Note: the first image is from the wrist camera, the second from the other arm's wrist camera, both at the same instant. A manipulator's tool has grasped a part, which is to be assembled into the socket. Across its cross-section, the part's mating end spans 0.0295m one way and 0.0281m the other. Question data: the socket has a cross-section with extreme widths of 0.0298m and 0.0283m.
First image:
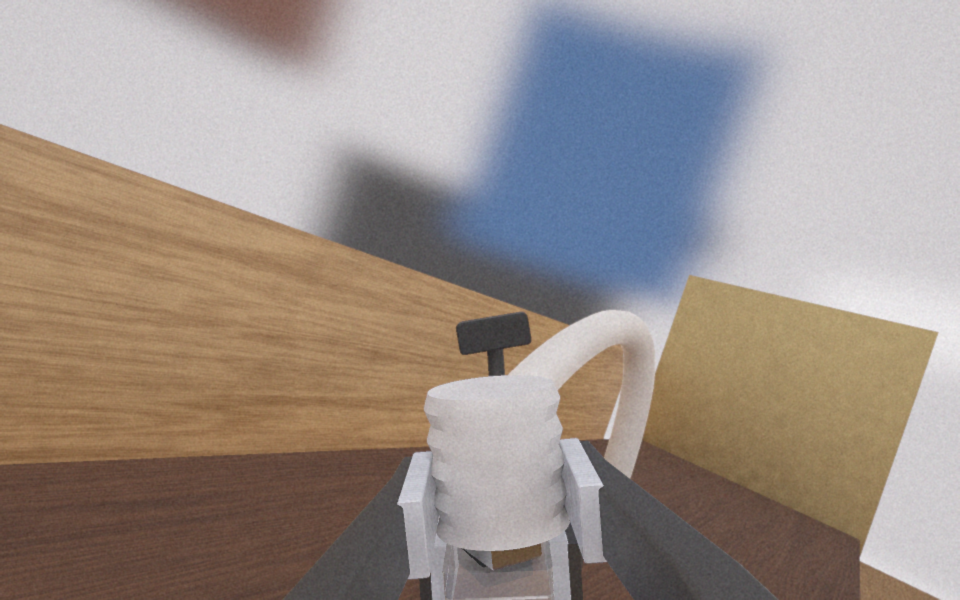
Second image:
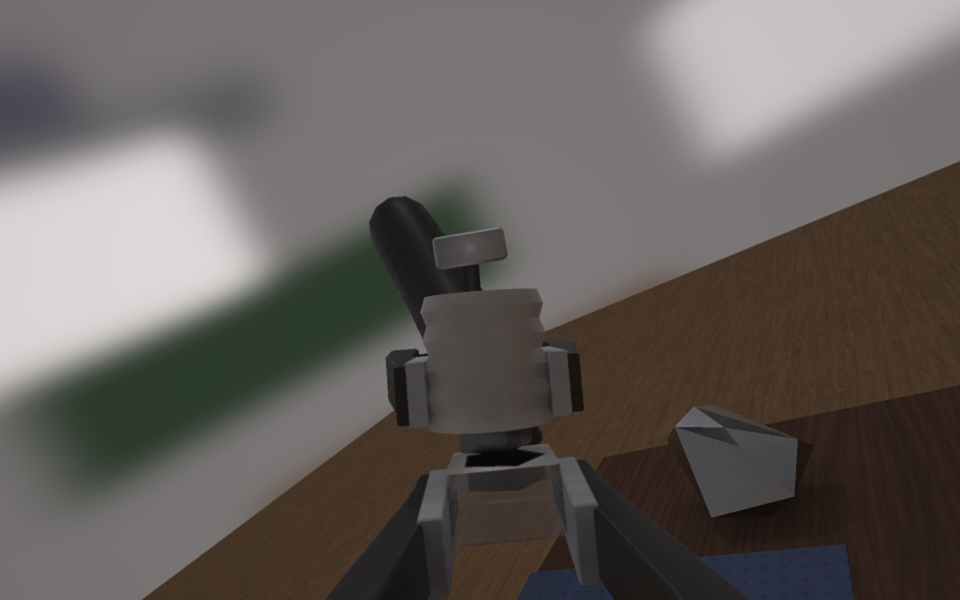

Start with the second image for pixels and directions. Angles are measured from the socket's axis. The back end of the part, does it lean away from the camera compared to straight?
No
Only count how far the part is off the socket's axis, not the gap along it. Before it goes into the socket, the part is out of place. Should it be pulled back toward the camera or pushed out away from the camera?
Pulled back
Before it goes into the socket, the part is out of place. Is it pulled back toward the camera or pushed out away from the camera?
Pushed out
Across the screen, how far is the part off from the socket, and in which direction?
3 mm to the left
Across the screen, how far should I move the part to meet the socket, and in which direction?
3 mm to the right
